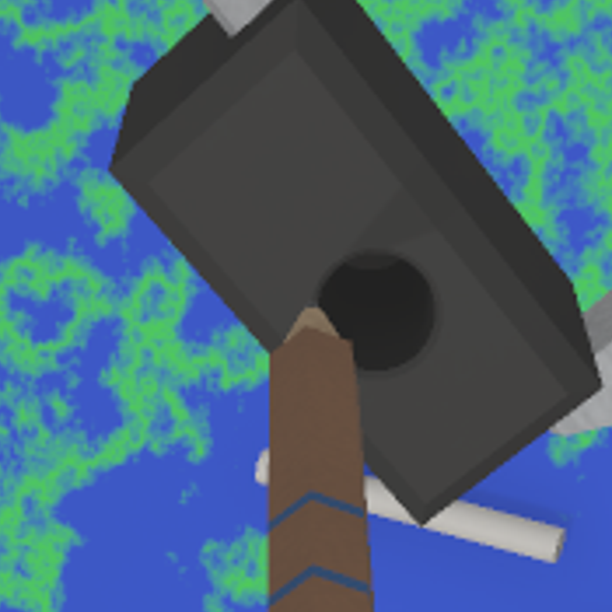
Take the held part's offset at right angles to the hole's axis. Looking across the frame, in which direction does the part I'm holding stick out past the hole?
To the left.

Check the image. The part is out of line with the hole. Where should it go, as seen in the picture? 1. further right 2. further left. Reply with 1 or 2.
1

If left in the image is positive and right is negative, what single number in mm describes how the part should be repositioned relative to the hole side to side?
-5.5 mm

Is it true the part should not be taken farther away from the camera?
No

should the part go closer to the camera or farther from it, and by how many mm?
farther from the camera, 2.8 mm

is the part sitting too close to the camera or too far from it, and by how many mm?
too close to the camera, 2.8 mm
